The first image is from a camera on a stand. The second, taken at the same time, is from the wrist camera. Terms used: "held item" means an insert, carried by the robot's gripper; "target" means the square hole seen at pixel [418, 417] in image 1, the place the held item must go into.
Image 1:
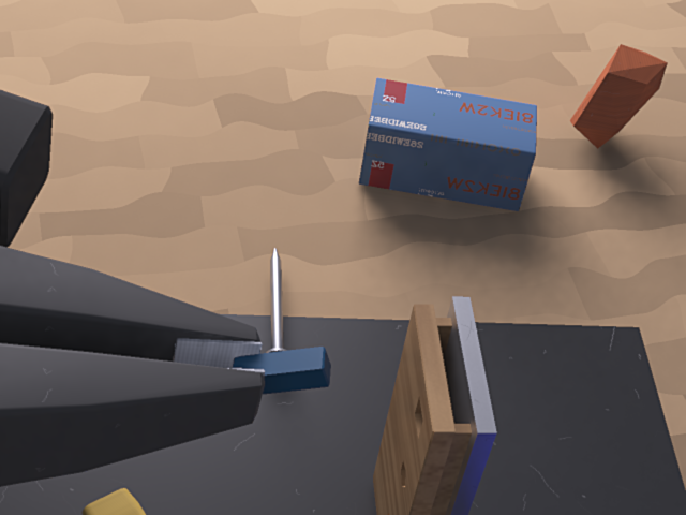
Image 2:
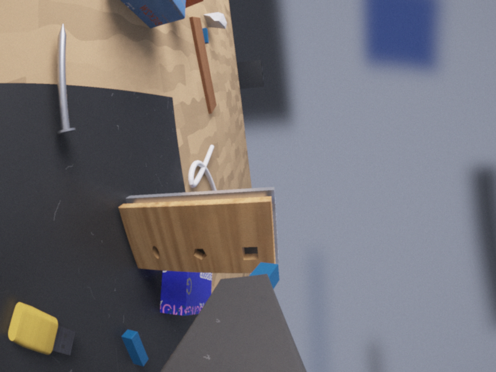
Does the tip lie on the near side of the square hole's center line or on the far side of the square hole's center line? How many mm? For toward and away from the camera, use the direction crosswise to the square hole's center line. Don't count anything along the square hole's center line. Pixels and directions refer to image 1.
4.8 mm to the near side
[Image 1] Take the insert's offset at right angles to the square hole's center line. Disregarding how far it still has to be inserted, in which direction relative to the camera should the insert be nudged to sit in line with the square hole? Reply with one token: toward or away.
away
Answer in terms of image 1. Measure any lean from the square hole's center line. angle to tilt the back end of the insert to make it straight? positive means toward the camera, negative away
+20°
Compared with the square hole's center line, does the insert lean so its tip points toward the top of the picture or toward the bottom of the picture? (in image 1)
Up
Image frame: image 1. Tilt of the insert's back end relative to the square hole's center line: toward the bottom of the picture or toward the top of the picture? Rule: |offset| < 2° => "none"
Down
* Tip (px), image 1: (327, 366)
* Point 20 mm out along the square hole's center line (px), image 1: (347, 417)
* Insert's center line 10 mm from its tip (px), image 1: (291, 370)
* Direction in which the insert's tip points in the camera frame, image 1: [0.98, -0.13, -0.18]
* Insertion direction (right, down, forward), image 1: [0.99, 0.02, 0.14]
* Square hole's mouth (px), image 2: (250, 253)
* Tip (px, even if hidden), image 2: (270, 270)
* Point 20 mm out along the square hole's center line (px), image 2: (246, 276)
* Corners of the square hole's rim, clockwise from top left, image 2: (241, 247), (257, 246), (258, 259), (243, 259)
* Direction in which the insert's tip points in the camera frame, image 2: [0.44, -0.20, 0.88]
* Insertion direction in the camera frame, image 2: [0.11, -0.30, 0.95]
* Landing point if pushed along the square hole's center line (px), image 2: (271, 239)
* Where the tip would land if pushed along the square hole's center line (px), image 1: (422, 367)
